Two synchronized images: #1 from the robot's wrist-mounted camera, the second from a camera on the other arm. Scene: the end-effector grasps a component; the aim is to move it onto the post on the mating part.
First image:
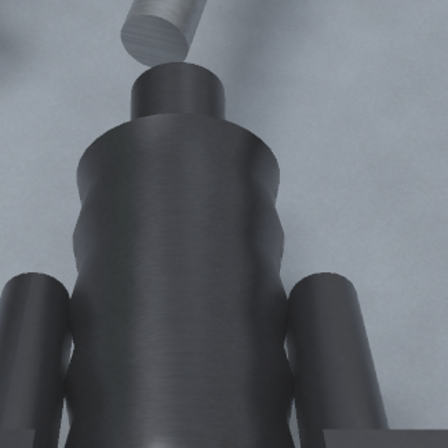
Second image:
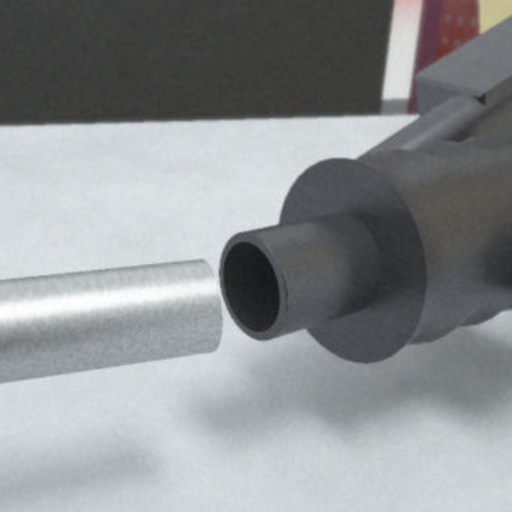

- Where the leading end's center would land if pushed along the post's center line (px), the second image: (189, 294)

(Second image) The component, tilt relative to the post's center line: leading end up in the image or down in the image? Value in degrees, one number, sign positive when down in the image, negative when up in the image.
7

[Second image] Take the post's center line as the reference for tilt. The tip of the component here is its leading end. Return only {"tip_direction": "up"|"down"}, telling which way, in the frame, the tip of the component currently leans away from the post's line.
{"tip_direction": "down"}
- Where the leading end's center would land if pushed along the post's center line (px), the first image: (191, 57)
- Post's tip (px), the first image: (154, 42)

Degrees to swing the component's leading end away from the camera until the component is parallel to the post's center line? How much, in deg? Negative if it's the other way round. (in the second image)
14

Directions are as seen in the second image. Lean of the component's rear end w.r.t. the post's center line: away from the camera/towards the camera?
Away
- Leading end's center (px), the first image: (177, 94)

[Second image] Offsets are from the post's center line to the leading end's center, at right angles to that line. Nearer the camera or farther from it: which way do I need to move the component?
Nearer the camera.

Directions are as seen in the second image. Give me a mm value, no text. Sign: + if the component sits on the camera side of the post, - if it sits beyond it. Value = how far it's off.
-8.2
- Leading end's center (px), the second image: (250, 287)
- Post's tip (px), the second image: (206, 305)
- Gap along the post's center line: 11.1 mm
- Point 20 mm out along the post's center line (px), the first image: (127, 111)
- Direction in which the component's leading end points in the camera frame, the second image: [-0.81, 0.22, -0.54]
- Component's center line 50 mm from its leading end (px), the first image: (178, 303)
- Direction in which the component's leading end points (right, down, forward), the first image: [0.00, -0.86, 0.51]
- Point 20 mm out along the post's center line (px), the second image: (318, 291)
